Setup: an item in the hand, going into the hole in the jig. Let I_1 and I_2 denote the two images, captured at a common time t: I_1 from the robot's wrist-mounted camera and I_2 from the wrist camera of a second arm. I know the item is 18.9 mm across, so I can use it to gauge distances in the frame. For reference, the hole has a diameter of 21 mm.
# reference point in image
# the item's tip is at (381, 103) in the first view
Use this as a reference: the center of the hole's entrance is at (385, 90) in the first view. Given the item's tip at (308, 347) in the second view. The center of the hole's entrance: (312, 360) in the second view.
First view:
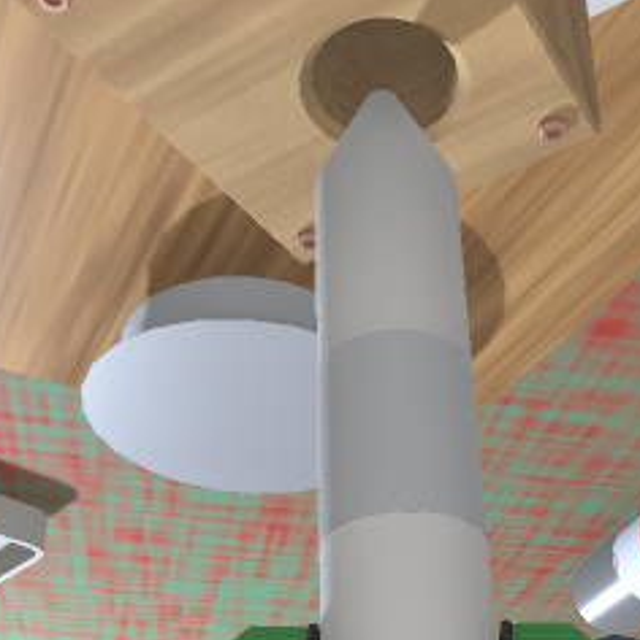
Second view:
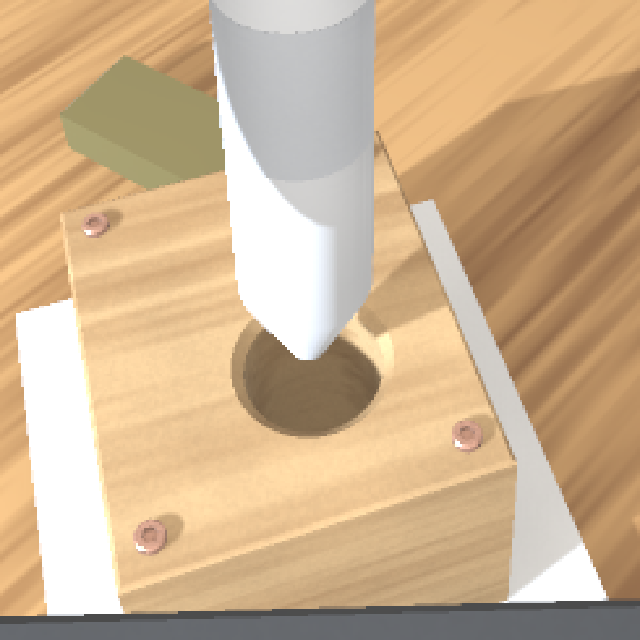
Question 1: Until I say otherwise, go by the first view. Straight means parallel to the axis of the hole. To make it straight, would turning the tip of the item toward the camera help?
Yes

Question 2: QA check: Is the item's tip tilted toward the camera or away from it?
The tip is tilted 2.2° away from the camera.

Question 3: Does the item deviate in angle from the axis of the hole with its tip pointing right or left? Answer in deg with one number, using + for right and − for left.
-1.8

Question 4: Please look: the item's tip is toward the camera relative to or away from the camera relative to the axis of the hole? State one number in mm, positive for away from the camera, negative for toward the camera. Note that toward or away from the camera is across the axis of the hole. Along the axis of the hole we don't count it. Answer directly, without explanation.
-0.3
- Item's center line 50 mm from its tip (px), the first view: (396, 396)
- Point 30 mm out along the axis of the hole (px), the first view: (386, 257)
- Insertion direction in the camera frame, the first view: [-0.03, -0.92, 0.40]
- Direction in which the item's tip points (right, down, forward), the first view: [-0.06, -0.90, 0.43]
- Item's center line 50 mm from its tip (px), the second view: (297, 108)
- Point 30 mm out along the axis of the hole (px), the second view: (297, 236)
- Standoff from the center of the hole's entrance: 3.0 mm
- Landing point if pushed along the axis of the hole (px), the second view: (310, 358)
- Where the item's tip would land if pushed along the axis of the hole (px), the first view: (381, 88)

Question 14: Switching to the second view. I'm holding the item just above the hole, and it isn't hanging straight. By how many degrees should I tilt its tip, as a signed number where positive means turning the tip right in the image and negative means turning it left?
2.5°

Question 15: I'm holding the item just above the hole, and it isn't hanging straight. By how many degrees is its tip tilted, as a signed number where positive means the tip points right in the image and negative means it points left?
-2.5°

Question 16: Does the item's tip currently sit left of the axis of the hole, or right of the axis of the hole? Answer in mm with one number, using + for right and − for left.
-0.4
